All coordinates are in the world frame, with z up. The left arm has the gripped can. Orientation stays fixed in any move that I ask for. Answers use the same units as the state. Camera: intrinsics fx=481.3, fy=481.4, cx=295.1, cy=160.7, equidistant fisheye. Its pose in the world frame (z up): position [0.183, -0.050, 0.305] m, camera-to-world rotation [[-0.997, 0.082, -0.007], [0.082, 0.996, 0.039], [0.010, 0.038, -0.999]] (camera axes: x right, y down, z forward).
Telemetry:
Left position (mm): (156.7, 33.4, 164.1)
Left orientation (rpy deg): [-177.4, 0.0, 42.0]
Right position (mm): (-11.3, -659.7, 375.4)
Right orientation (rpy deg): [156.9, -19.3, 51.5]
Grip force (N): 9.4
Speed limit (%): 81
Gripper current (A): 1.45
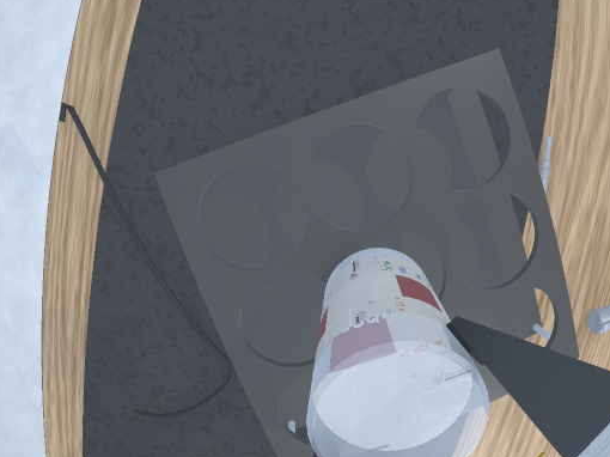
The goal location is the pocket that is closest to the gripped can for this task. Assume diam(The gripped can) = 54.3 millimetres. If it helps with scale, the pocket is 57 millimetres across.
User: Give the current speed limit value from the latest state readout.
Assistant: 81%
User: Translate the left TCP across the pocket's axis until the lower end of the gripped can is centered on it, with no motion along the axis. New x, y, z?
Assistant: (143.7, 30.2, 164.1)
